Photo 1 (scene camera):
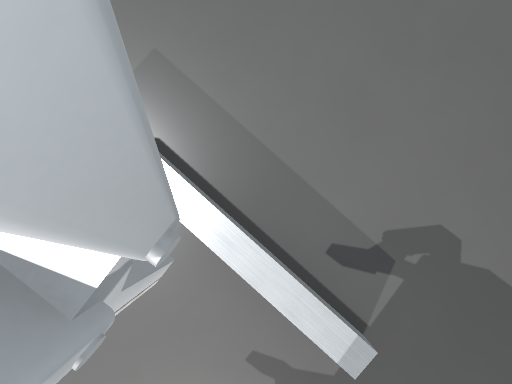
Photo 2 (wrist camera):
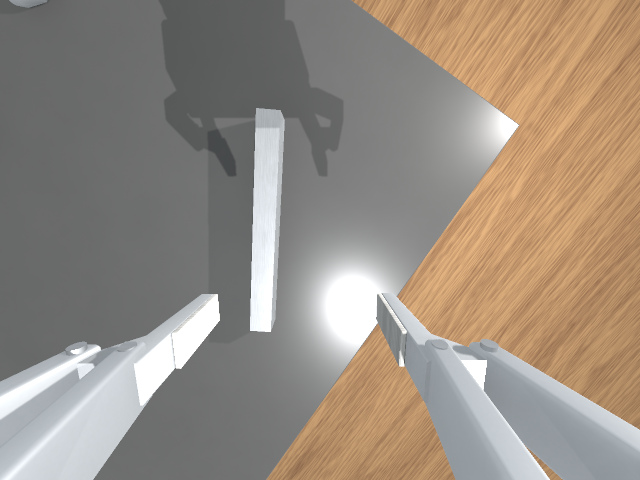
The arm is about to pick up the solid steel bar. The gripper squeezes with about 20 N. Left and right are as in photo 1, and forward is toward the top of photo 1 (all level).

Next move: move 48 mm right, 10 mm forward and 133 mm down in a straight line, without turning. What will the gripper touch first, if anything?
Nothing
